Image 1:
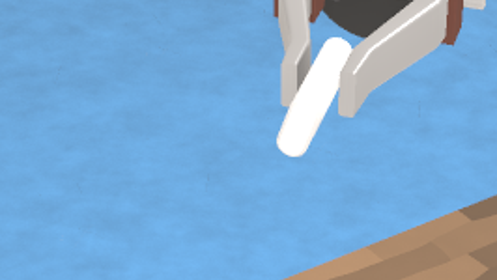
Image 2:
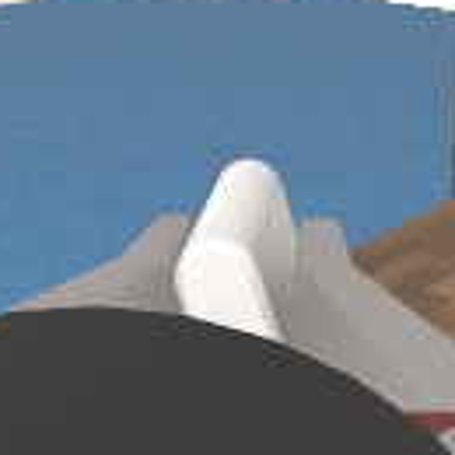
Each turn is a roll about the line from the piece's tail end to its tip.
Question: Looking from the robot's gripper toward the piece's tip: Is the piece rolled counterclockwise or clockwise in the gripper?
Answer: counterclockwise
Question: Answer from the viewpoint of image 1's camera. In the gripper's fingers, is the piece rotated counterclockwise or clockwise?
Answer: clockwise
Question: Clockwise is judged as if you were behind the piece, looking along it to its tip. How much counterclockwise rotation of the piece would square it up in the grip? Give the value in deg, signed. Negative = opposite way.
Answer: -18
